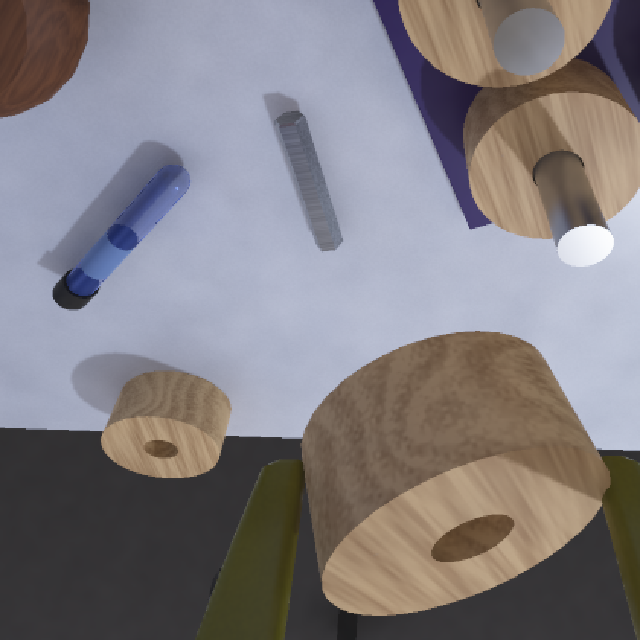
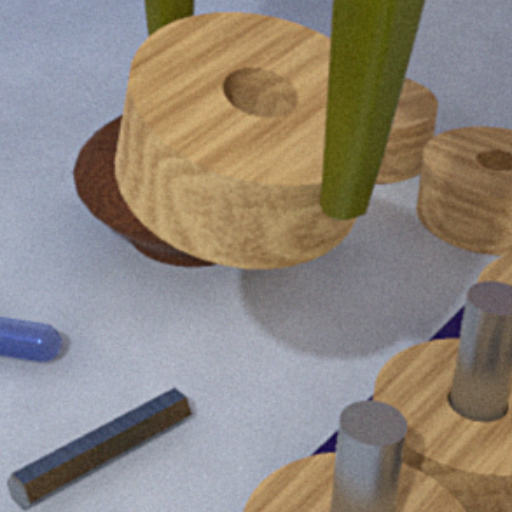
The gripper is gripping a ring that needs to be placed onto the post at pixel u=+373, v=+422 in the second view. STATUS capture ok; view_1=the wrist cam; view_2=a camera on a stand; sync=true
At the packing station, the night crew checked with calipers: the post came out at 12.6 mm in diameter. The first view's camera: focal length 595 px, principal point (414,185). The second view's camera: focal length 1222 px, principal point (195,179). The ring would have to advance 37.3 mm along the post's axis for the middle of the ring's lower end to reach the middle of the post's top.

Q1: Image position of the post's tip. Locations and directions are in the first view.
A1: (585,246)

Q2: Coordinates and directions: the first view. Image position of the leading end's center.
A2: (431,419)

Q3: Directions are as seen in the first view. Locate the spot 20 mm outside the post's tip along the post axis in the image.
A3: (609,314)

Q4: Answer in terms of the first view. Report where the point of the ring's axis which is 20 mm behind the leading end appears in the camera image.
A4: (470,530)

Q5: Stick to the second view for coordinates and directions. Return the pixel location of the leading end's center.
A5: (238,177)

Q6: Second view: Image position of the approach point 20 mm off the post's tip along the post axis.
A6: (384,337)

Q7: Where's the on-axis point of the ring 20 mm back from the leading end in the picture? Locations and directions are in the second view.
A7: (259,97)

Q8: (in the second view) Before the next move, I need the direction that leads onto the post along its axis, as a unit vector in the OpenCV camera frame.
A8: [-0.02, 0.87, 0.50]

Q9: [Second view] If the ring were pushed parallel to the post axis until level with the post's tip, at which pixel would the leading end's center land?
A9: (231,334)

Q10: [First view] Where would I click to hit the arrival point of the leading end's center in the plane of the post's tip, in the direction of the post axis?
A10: (425,274)

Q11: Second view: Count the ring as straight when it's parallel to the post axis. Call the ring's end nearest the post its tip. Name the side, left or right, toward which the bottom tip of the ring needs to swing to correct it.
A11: right

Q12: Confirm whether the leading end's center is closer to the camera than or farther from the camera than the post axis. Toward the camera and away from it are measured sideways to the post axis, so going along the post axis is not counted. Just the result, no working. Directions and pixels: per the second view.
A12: farther

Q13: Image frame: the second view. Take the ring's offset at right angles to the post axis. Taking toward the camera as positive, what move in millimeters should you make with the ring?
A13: 22.9 mm

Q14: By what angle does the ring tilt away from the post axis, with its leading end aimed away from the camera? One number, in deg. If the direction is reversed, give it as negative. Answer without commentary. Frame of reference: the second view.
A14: 13

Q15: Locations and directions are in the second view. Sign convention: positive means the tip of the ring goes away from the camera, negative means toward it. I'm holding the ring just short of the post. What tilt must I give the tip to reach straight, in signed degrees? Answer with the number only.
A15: -13
